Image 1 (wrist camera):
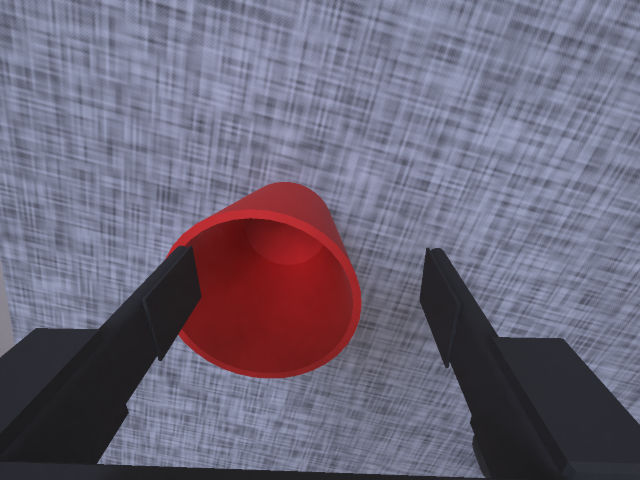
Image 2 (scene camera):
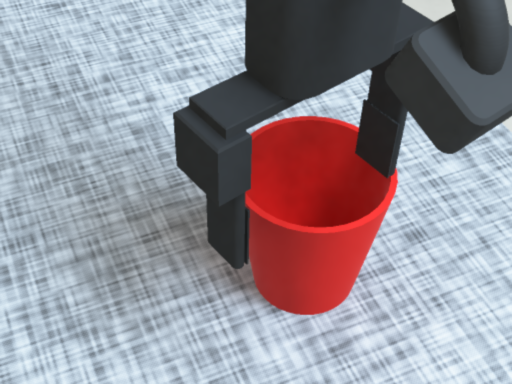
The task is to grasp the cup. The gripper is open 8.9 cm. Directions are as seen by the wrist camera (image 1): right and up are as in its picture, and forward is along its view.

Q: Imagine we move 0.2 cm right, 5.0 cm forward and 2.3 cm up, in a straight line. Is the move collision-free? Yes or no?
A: No

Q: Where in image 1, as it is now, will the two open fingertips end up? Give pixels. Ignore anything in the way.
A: (234, 220) and (398, 221)

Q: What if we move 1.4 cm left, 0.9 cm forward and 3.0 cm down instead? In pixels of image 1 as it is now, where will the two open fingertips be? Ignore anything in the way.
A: (172, 340) and (382, 344)

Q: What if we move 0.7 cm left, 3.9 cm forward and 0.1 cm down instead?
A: (212, 266) and (386, 268)

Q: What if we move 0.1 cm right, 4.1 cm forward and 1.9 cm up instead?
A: (227, 228) and (400, 229)

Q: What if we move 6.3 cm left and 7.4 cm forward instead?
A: (137, 260) and (281, 262)
